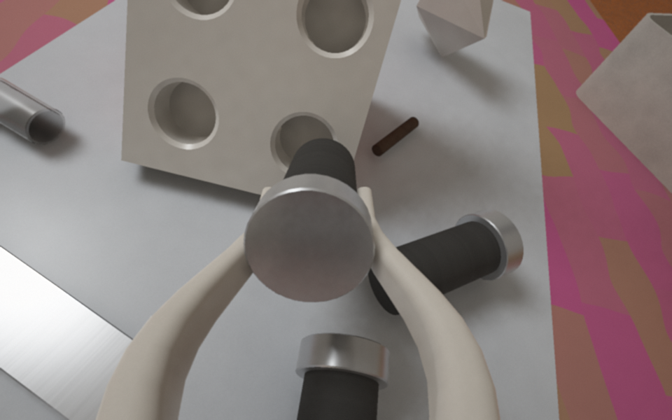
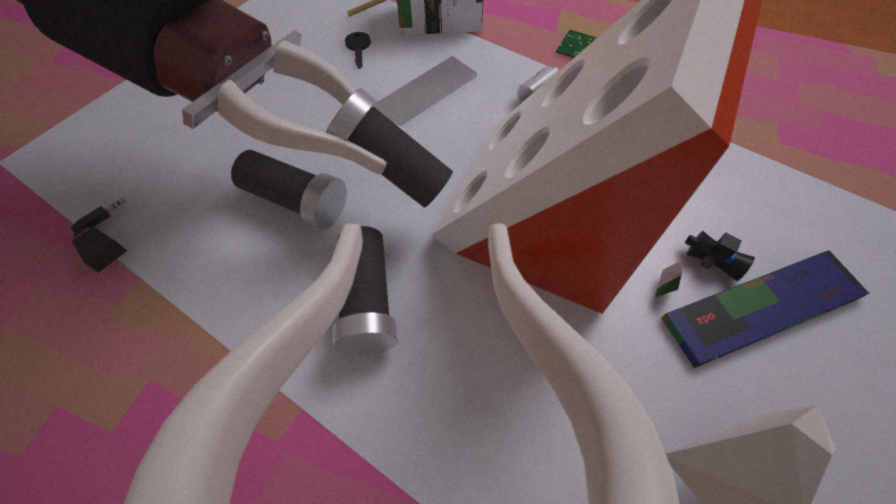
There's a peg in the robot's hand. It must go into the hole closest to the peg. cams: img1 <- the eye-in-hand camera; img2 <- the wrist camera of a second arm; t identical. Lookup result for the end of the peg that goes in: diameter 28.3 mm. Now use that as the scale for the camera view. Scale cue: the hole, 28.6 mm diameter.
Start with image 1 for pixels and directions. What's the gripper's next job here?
Shift the peg 9.6 mm left and 6.3 mm toward the top of the picture. Then slide it straight in.
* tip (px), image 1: [323, 169]
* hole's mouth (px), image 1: [304, 146]
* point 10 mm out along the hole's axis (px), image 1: [302, 151]
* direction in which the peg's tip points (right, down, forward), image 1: [0.02, -0.41, 0.91]
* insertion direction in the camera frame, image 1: [0.00, -0.40, 0.92]
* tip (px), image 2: [438, 189]
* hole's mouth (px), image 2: [470, 191]
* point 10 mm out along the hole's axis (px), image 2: [457, 181]
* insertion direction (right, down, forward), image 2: [0.77, 0.58, 0.26]
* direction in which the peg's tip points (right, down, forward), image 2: [0.78, 0.59, 0.23]
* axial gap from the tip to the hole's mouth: 17.0 mm
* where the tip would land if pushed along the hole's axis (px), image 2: [459, 206]
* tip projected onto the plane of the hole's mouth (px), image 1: [324, 159]
